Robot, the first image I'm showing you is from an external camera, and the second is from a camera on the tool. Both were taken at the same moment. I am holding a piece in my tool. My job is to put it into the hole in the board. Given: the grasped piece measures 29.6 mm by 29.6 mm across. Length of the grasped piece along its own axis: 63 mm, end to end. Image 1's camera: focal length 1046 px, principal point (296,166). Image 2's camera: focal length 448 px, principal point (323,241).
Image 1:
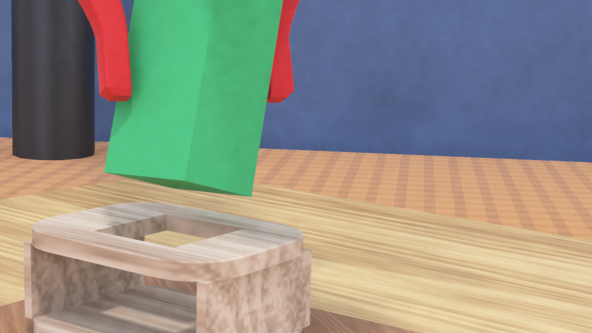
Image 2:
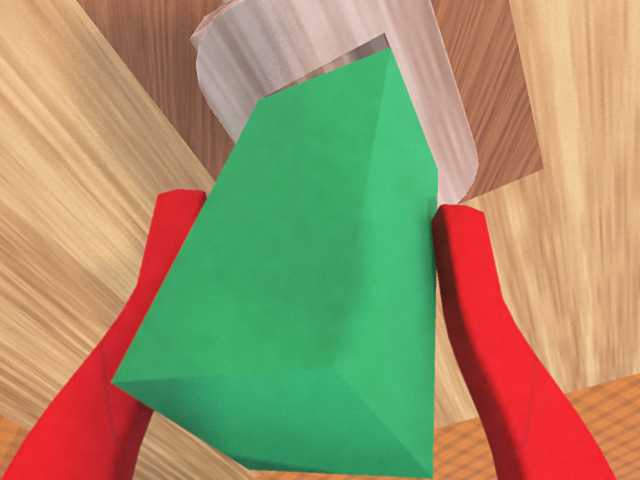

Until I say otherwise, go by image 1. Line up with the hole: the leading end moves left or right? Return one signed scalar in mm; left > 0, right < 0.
+2.3
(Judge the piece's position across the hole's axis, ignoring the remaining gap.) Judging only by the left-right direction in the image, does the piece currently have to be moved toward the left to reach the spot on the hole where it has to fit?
Yes
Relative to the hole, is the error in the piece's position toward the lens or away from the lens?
Toward the lens
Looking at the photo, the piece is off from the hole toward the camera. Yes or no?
Yes
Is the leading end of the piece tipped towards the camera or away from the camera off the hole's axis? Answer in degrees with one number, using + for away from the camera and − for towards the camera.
-14
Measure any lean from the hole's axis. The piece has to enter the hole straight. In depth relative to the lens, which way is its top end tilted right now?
Away from the lens
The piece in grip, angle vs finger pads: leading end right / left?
Left
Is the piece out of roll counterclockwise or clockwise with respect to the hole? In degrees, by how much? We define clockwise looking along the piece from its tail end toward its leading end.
0°
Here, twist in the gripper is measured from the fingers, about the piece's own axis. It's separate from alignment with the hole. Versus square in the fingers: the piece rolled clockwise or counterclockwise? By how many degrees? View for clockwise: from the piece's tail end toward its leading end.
Counterclockwise, 32°
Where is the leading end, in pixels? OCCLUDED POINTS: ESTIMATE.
(178,184)
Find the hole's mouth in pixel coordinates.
(170,229)
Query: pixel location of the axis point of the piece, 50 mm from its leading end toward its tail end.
(207,12)
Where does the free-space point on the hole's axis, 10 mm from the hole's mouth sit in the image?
(170,195)
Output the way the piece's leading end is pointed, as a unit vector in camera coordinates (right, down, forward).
[-0.15, 0.98, -0.10]
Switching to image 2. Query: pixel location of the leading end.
(350,135)
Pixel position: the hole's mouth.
(350,122)
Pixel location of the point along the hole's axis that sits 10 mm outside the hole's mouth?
(354,140)
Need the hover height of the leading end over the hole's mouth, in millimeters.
13.4 mm
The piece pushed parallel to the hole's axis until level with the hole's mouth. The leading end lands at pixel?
(344,111)
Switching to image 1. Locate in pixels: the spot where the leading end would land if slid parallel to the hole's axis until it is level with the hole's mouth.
(178,231)
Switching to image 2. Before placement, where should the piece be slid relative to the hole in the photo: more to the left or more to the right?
It should be slid more to the right.
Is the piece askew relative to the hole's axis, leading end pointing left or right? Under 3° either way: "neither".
Right
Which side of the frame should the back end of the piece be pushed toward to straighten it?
Right
